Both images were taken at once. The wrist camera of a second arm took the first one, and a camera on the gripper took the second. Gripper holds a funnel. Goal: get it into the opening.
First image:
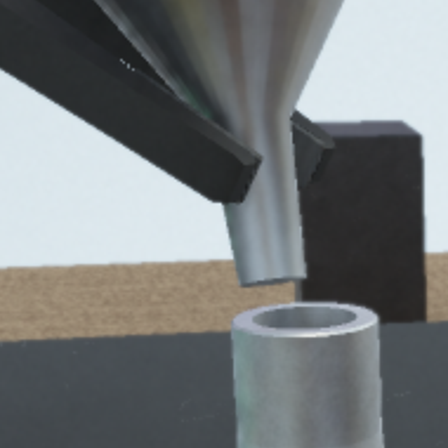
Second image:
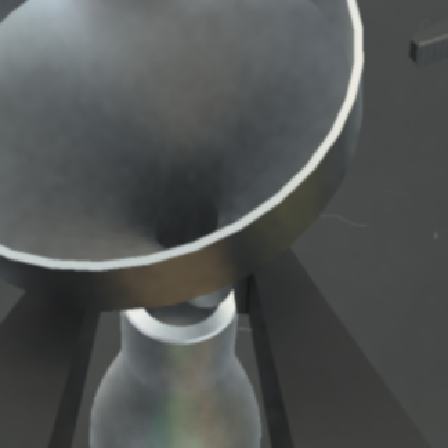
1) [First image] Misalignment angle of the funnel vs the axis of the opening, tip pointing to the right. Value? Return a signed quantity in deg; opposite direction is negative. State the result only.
6
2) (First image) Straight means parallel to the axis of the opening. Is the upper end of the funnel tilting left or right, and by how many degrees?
Left, 6 degrees
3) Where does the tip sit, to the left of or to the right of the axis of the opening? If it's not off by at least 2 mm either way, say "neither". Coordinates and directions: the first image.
left
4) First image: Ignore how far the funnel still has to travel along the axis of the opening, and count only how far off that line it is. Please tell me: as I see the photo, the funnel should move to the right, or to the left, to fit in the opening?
To the right
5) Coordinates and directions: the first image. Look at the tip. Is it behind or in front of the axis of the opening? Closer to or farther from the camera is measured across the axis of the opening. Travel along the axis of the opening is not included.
in front
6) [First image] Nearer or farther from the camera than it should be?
nearer
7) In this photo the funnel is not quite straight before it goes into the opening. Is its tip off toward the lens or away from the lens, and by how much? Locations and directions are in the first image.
Toward the lens, 16°
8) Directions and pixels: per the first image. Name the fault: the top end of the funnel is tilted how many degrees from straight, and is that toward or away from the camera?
16 degrees away from the camera
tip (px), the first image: (272, 281)
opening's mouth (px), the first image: (304, 317)
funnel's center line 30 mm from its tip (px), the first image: (240, 74)
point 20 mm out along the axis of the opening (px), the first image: (298, 181)
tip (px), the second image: (206, 280)
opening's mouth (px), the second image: (180, 289)
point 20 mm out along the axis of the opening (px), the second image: (182, 215)
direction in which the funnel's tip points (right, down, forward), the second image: [0.17, 0.59, 0.79]
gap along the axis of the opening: 6.0 mm
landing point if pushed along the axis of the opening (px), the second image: (205, 301)
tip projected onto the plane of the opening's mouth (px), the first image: (274, 322)
